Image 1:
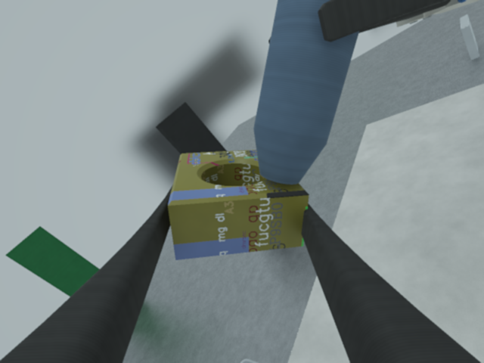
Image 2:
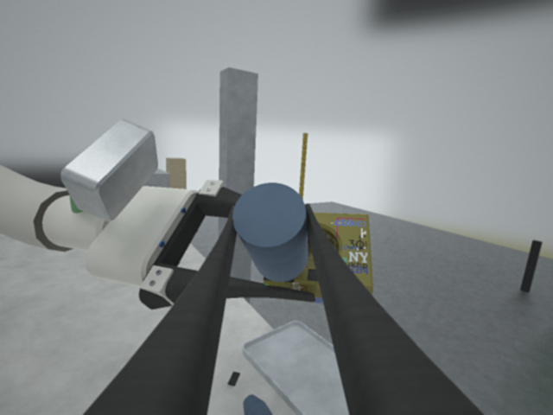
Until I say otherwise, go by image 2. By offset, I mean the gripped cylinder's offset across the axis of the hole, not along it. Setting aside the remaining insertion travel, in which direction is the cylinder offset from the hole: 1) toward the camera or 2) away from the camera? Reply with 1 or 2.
1
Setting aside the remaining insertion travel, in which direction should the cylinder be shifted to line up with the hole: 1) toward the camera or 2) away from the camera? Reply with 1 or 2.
2
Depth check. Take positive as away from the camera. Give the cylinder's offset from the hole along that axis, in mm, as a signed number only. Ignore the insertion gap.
-14
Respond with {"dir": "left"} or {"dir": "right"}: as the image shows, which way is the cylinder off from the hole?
{"dir": "left"}
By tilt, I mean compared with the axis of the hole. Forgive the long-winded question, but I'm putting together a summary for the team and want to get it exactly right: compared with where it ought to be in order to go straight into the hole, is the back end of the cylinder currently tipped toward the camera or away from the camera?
Toward
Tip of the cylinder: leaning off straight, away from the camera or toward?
Away
